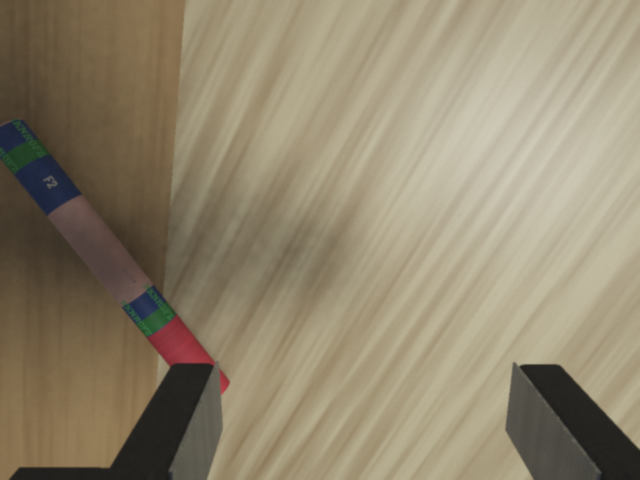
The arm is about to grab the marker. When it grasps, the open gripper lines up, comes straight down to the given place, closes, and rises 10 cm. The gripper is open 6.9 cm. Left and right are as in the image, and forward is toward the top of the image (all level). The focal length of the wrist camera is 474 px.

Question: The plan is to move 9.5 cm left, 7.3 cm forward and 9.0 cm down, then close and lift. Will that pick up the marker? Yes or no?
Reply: No

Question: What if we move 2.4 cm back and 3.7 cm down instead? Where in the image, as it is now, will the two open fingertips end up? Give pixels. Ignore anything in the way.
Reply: (248, 393) and (458, 394)

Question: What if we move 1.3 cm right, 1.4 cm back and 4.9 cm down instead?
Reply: (291, 349) and (490, 349)

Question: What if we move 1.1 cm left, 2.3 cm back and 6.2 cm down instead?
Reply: (228, 355) and (410, 355)

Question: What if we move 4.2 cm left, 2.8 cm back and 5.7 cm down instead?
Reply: (144, 374) and (329, 374)

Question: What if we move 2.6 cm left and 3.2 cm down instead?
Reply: (157, 335) and (382, 335)

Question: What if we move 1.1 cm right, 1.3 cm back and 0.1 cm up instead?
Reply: (269, 445) and (551, 446)

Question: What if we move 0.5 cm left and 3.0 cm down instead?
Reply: (224, 337) and (453, 338)
